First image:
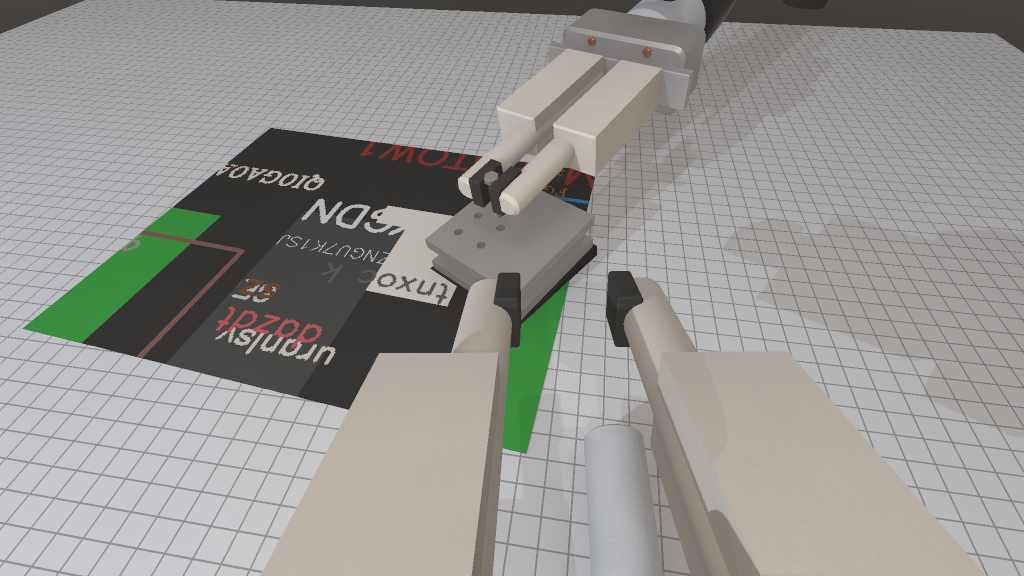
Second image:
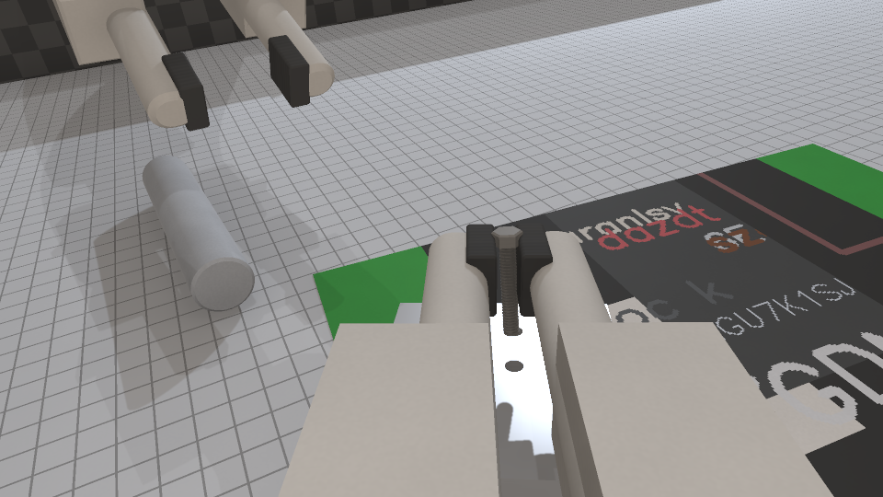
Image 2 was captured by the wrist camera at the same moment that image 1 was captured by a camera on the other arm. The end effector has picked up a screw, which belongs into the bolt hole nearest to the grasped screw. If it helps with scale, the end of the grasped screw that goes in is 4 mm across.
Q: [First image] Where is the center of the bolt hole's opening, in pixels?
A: (500, 228)
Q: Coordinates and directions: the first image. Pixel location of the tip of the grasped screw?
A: (498, 215)
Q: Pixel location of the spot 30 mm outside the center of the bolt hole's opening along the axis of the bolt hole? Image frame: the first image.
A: (494, 182)
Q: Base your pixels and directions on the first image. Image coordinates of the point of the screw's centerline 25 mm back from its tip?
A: (491, 178)
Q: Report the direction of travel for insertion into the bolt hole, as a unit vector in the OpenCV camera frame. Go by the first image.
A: [0.08, 0.62, 0.78]
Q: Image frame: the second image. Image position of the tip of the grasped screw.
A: (511, 332)
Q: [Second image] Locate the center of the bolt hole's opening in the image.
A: (514, 365)
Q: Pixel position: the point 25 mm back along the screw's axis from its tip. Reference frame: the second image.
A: (507, 237)
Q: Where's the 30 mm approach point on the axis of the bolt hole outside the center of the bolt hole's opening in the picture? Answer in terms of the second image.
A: (513, 259)
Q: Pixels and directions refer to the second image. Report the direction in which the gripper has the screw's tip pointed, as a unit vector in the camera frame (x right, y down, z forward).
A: [0.08, 0.93, 0.37]
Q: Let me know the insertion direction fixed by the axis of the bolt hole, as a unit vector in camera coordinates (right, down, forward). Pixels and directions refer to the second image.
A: [0.06, 0.90, 0.44]
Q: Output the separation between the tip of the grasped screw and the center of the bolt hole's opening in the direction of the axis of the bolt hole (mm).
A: 9.5 mm
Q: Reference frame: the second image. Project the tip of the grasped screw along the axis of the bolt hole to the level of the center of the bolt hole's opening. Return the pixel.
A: (511, 364)
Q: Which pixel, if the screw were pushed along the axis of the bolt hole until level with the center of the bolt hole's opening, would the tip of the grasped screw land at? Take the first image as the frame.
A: (500, 229)
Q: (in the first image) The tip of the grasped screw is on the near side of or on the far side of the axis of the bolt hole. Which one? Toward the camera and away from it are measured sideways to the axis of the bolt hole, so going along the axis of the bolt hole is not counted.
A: Near side
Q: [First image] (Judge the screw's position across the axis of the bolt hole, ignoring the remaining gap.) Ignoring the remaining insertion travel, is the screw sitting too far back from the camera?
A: No.
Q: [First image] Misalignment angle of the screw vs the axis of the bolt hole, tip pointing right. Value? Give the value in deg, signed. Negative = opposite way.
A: 1.8
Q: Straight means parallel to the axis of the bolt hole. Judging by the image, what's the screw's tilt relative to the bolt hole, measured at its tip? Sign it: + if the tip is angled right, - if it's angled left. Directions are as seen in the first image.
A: 1.8°
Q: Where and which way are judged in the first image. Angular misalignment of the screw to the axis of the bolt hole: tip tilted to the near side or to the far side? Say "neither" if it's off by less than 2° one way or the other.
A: Far side
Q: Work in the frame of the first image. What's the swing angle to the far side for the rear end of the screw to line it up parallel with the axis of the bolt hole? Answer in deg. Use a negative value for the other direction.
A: 4.0
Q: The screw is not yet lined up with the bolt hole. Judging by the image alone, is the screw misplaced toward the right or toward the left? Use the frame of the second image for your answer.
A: Toward the left
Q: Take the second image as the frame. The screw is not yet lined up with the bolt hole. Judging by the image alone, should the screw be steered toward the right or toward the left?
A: Toward the right
